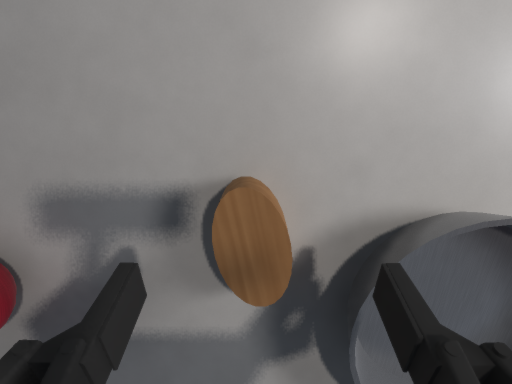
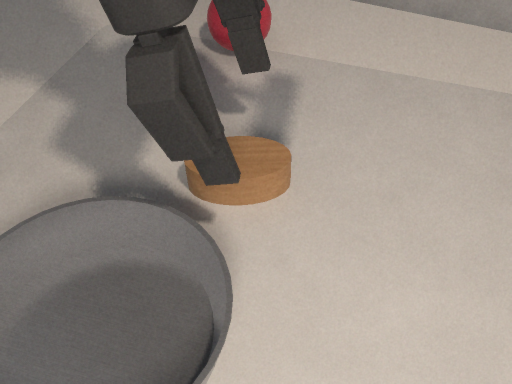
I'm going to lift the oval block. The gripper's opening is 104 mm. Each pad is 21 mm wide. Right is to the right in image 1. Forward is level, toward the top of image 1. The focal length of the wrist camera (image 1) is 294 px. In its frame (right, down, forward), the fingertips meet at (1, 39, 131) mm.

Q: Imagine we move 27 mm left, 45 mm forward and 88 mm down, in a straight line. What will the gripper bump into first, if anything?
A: The table

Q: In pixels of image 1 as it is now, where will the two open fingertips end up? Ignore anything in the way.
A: (145, 151) and (295, 151)

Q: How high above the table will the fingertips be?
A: -22 mm

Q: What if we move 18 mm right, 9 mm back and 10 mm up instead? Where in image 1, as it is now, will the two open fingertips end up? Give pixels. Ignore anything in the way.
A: (177, 312) and (426, 313)

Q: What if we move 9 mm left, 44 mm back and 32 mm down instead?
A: (156, 314) and (332, 315)

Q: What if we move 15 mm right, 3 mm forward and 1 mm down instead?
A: (176, 271) and (410, 272)

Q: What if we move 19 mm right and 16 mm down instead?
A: (192, 261) and (401, 261)

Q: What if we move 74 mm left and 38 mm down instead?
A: (38, 241) and (220, 242)

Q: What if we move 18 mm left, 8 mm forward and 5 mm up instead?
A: (94, 268) and (340, 269)

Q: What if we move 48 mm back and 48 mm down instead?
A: (179, 302) and (339, 303)
